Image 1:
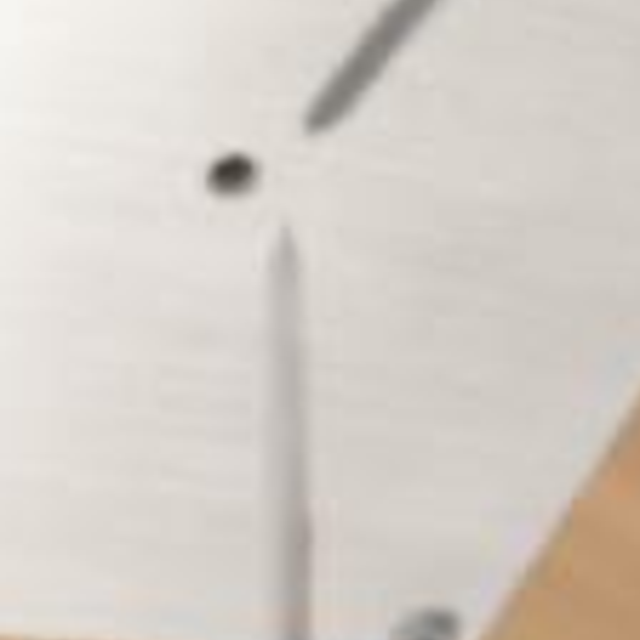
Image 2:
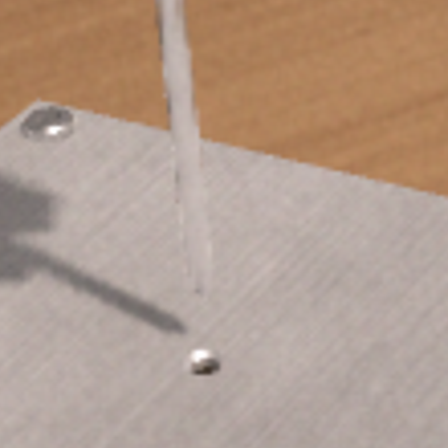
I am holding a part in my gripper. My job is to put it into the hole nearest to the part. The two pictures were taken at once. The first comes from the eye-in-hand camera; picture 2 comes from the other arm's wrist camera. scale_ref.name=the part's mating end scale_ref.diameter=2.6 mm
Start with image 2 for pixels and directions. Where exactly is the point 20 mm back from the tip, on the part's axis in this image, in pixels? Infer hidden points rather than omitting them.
(185, 136)
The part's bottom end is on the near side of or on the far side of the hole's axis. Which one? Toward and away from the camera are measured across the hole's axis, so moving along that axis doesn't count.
far side
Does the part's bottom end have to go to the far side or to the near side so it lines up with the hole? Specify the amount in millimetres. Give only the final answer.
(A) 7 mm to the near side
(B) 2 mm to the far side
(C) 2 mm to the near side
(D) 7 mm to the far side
C
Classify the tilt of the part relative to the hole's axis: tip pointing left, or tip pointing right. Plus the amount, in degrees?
1 degree right
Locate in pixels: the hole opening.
(204, 362)
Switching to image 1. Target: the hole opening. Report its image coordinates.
(234, 176)
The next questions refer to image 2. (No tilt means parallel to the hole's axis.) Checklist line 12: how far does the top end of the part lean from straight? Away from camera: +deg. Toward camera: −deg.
-8°
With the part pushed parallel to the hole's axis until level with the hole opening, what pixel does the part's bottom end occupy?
(207, 347)
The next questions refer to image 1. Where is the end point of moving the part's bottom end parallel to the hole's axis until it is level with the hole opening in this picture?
(272, 169)
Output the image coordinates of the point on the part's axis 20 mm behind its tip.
(286, 464)
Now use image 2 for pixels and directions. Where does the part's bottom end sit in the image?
(203, 301)
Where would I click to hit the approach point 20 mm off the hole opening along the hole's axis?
(188, 185)
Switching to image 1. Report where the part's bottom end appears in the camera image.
(284, 224)
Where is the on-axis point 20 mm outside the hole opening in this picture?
(276, 395)
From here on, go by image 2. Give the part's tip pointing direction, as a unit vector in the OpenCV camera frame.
[0.04, 0.78, 0.62]
